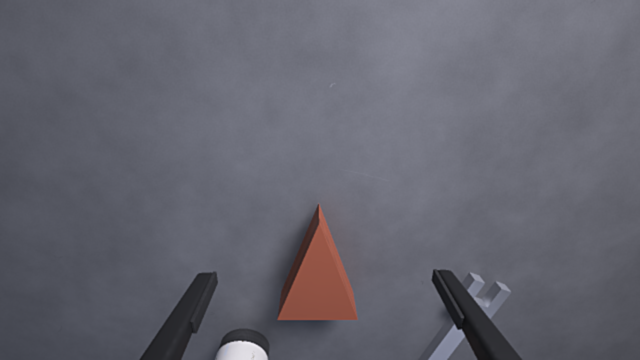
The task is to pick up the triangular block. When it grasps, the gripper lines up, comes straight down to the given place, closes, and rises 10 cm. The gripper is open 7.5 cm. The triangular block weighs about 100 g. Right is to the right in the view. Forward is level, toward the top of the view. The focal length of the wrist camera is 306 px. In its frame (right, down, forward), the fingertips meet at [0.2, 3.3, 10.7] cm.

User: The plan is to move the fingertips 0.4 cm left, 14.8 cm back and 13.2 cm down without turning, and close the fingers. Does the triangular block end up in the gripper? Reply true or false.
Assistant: false

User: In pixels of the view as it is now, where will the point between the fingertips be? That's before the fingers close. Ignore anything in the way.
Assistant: [315, 309]
